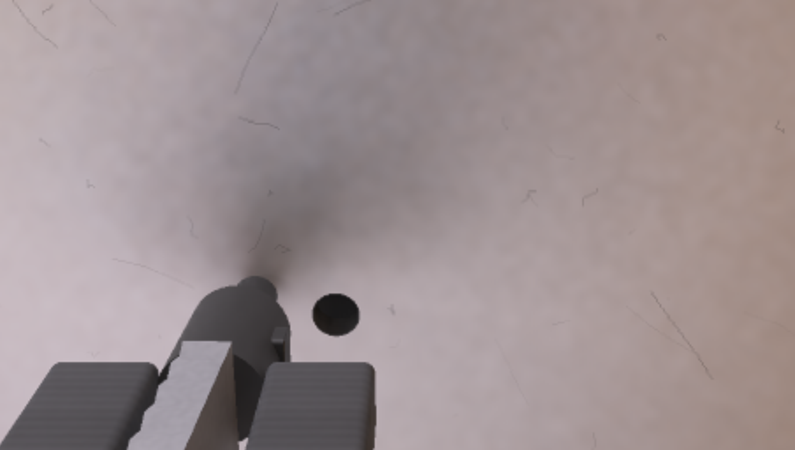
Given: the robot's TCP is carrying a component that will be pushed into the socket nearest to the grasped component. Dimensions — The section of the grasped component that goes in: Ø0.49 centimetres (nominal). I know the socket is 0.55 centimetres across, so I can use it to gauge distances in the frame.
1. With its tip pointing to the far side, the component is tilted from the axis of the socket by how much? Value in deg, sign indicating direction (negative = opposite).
-1

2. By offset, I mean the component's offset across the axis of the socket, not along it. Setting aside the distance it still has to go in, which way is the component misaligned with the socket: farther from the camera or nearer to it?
Nearer

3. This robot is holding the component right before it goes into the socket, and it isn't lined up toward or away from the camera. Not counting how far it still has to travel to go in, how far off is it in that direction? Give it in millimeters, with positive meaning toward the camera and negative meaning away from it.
+0.9 mm
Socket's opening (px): (335, 314)
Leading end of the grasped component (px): (256, 294)
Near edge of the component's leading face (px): (261, 275)
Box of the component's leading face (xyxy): [235, 275, 278, 313]
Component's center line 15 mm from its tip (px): (226, 364)
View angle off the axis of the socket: 28°
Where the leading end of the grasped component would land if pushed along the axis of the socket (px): (258, 289)
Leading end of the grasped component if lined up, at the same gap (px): (334, 320)
